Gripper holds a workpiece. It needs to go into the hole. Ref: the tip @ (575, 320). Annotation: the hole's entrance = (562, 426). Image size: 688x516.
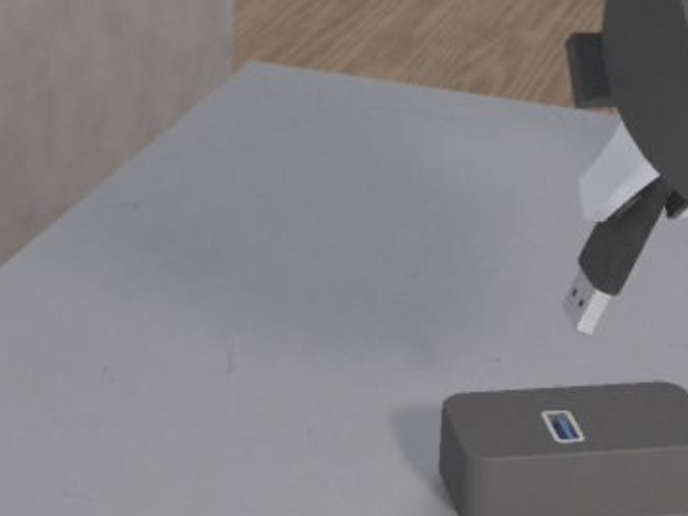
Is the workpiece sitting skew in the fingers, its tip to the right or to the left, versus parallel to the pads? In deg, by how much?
left, 21°
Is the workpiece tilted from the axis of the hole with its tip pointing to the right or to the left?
left
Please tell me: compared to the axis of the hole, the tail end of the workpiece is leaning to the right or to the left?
right
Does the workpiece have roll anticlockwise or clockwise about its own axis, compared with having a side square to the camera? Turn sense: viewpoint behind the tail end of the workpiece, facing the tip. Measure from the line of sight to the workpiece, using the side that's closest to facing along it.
anticlockwise
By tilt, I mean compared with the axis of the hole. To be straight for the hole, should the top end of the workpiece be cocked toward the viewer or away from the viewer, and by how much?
Toward the viewer, 5°
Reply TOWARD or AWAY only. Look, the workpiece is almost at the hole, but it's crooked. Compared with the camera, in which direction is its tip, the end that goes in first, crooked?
TOWARD
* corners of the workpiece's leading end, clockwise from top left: (560, 305), (576, 310), (591, 336), (574, 330)
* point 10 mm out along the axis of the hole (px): (565, 389)
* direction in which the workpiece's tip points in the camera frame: [-0.40, 0.88, 0.26]
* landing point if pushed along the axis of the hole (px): (567, 425)
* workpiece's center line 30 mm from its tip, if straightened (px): (584, 204)
